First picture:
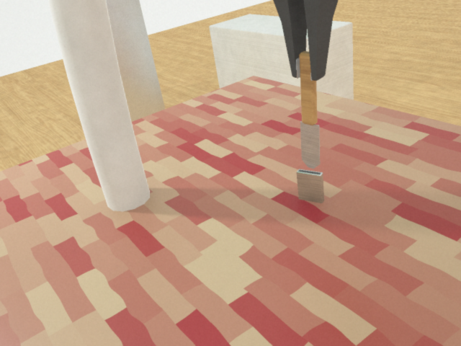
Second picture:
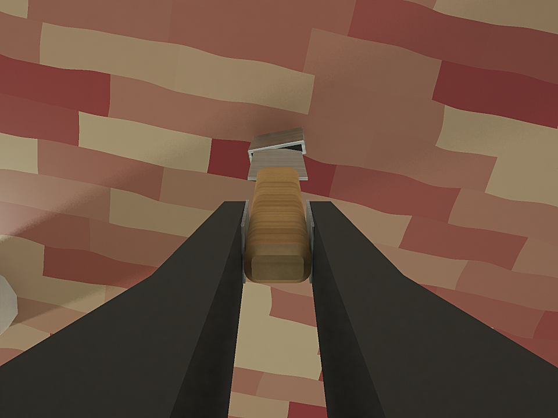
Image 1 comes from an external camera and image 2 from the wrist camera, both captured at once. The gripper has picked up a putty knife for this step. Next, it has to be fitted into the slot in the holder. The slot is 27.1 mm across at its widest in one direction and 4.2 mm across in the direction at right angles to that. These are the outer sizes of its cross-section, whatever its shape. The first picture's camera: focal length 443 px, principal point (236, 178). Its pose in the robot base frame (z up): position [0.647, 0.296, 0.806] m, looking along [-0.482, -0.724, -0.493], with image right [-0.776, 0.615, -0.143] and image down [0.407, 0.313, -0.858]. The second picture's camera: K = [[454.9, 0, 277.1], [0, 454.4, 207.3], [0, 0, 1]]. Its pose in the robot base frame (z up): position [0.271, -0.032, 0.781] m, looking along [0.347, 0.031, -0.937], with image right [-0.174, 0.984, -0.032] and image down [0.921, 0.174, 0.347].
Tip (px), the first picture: (310, 167)
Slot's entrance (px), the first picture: (309, 172)
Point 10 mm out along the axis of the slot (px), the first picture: (308, 164)
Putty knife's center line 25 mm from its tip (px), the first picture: (310, 148)
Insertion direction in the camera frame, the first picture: [0.14, 0.86, 0.49]
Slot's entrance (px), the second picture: (276, 152)
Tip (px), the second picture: (277, 149)
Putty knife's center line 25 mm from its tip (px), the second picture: (277, 160)
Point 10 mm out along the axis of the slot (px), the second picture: (276, 157)
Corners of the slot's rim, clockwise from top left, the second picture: (251, 153), (301, 143), (302, 151), (252, 160)
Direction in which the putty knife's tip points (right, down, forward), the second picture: [0.00, -0.33, 0.94]
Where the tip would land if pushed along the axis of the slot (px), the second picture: (277, 147)
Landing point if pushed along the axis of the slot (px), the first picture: (311, 171)
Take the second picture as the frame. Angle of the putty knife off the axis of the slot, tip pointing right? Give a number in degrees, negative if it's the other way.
-2
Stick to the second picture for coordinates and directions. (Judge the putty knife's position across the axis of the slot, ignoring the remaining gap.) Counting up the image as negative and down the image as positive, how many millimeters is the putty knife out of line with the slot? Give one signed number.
-3 mm
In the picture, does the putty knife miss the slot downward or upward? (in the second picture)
It misses upward in the picture.
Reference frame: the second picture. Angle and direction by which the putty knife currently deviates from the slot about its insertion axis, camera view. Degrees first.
11° clockwise
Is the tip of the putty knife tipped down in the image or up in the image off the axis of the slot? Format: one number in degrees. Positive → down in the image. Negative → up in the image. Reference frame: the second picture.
+1
